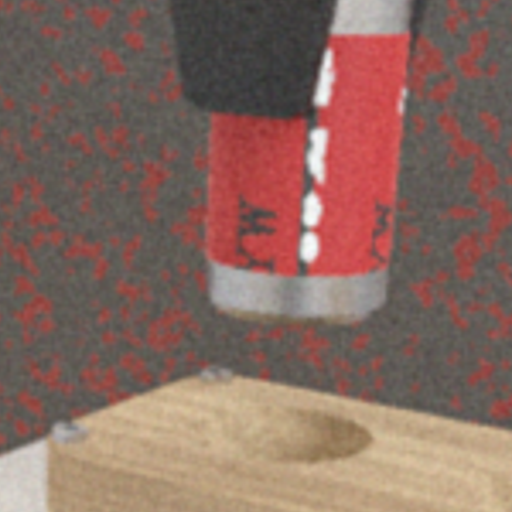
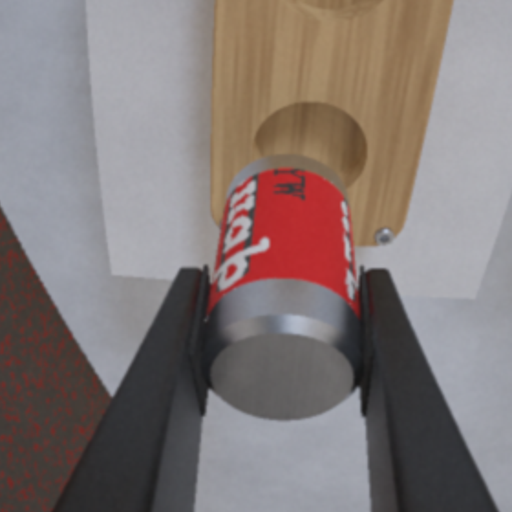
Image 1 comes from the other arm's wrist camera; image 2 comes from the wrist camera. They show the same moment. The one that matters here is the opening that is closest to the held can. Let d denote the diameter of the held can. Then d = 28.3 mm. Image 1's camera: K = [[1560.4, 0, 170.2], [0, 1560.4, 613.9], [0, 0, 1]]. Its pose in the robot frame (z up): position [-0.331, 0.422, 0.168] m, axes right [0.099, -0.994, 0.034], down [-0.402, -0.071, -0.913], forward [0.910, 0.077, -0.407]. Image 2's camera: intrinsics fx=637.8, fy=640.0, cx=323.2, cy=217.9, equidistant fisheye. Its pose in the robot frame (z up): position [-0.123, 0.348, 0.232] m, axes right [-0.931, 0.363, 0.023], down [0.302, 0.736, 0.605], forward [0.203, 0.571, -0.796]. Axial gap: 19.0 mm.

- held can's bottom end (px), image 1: x=293, y=307
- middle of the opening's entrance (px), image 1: x=280, y=433
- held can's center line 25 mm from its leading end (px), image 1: x=304, y=142
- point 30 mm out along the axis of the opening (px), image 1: x=292, y=242
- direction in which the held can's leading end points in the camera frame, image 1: [-0.03, 0.91, 0.41]
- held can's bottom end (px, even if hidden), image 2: x=287, y=201
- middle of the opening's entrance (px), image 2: x=309, y=153
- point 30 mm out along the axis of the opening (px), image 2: x=310, y=226
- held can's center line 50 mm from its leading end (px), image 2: x=282, y=373
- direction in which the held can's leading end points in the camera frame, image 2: [-0.02, -0.61, 0.80]
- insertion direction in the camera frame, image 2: [-0.02, -0.61, 0.80]
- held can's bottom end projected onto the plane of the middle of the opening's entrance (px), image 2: x=289, y=157
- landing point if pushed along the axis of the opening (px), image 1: x=285, y=423
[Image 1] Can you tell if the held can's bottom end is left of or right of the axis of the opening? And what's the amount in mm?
right, 1 mm
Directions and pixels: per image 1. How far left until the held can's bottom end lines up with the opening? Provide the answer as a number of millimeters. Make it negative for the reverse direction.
1
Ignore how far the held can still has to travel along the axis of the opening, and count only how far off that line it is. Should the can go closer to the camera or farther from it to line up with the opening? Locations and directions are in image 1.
Closer
